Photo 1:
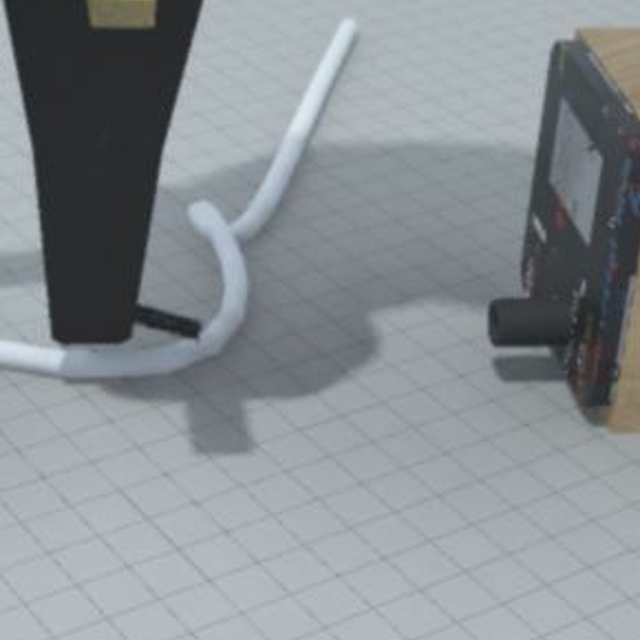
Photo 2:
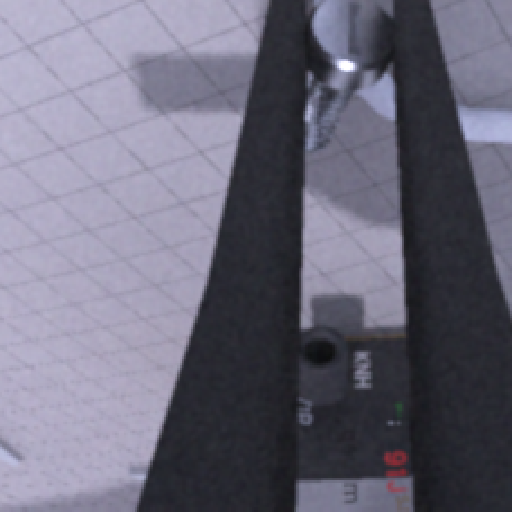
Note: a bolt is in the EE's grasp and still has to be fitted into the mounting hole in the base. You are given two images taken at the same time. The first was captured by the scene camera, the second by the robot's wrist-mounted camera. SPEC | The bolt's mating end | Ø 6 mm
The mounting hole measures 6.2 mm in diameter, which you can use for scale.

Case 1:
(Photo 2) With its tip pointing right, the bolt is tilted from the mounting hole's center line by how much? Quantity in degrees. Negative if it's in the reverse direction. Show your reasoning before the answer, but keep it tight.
Tip at [309, 135]
20 mm back along its center line: [341, 60]
If it were straight, that would be at [304, 35]
The difference has a component of 35.3 px right
At about 7.84 px/mm, that's 35.3 / 7.84 = 4.5 mm
Its rear end leans asin(4.5 / 20) = 13° that way, so its tip points left
=> -13
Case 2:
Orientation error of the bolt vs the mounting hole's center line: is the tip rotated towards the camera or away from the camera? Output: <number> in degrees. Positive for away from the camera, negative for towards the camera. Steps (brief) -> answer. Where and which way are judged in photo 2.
Tip at [309, 135]
20 mm back along its center line: [341, 60]
If it were straight, that would be at [304, 35]
The difference has a component of 22.6 px towards the camera
At about 5.43 px/mm, that's 22.6 / 5.43 = 4.2 mm
Its rear end leans asin(4.2 / 20) = 12° that way, so its tip points away from the camera
=> 12
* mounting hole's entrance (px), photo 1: [493, 323]
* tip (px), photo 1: [201, 332]
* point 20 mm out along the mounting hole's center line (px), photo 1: [403, 324]
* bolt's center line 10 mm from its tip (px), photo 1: [156, 319]
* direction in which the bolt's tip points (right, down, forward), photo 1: [0.96, 0.27, 0.03]
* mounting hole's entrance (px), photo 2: [320, 348]
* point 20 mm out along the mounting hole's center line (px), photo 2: [316, 298]
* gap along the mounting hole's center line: 64.2 mm
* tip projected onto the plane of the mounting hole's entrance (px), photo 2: [322, 342]
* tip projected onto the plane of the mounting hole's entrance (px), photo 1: [492, 326]
